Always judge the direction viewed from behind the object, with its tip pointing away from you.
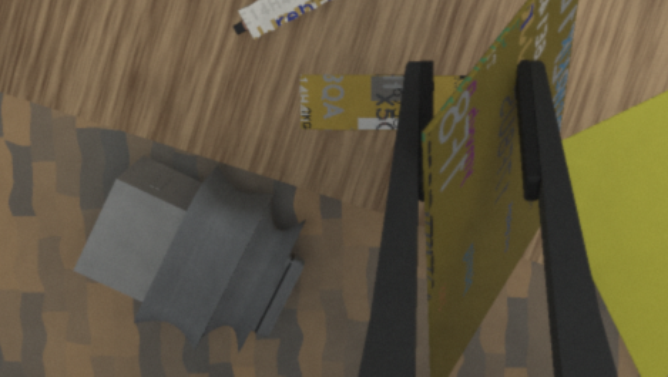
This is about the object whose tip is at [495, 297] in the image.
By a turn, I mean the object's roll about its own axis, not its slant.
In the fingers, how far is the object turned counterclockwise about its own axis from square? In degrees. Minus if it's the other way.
-31
